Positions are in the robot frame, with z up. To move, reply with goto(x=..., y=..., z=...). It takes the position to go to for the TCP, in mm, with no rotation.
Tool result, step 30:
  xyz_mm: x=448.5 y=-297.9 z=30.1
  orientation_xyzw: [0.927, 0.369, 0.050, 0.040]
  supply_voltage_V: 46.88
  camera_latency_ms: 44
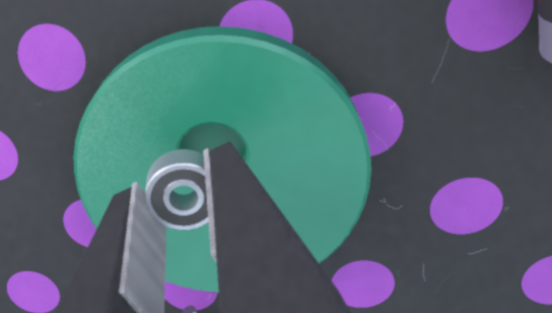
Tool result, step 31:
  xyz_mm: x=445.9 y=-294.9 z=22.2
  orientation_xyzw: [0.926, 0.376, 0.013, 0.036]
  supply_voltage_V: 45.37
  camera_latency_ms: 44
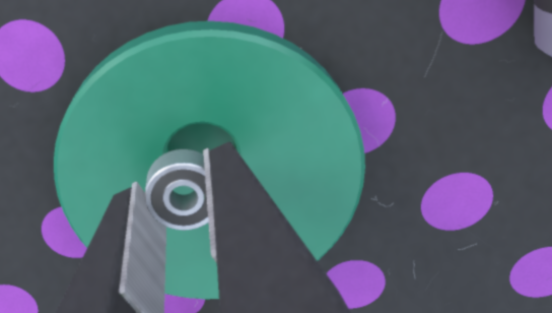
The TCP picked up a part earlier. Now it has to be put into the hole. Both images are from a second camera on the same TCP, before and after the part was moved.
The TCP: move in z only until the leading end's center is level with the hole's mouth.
goto(x=445.9, y=-294.9, z=12.7)
